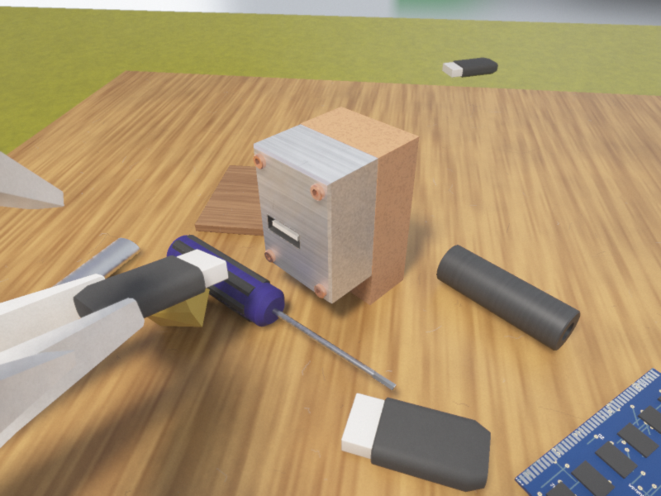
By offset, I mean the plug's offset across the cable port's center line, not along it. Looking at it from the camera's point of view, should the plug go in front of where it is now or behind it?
front

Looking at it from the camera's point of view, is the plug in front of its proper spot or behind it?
behind

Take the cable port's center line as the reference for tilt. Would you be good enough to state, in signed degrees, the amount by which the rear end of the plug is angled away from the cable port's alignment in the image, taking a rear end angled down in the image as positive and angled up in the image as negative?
-7°

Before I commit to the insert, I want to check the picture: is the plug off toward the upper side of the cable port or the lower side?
It's off toward the upper side in the picture.

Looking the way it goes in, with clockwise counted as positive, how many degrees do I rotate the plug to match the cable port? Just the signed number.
+14

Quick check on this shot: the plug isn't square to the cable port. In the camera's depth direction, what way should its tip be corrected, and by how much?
Toward the camera, 7°
